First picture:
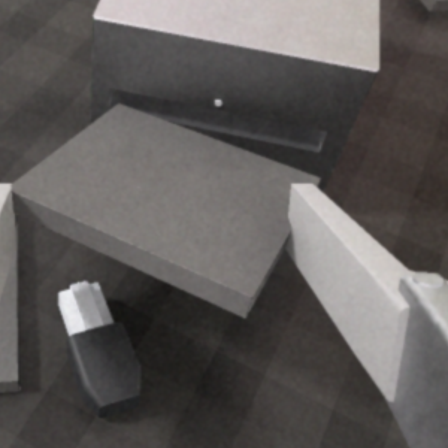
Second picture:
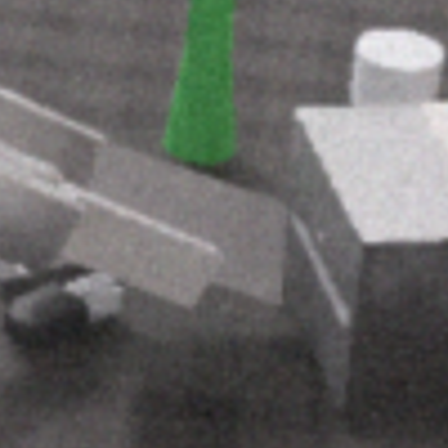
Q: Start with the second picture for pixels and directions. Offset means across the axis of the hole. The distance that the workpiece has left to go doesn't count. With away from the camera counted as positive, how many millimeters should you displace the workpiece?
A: 1 mm
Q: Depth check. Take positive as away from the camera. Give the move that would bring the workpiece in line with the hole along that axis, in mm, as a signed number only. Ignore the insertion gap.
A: +1
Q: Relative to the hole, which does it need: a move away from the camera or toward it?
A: away
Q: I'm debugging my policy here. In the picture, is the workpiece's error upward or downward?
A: Downward
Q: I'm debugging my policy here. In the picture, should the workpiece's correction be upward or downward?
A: Upward
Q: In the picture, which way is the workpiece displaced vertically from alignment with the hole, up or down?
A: Down
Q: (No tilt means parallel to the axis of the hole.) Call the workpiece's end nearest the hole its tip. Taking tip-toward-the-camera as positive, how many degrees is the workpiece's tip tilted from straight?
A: 6 degrees
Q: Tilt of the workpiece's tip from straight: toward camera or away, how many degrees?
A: Toward, 6°
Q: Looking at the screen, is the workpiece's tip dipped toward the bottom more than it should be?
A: Yes
